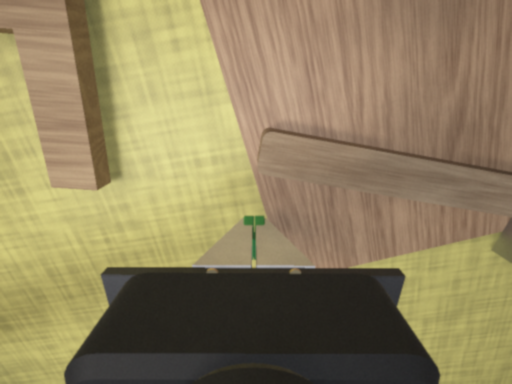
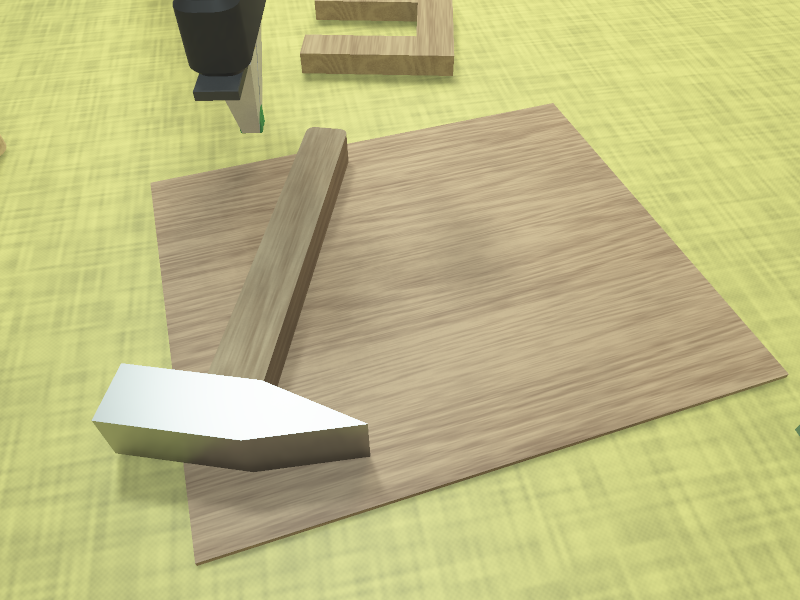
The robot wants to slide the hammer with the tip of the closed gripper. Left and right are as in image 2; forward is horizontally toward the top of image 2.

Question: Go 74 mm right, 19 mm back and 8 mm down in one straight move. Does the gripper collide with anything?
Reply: Yes.
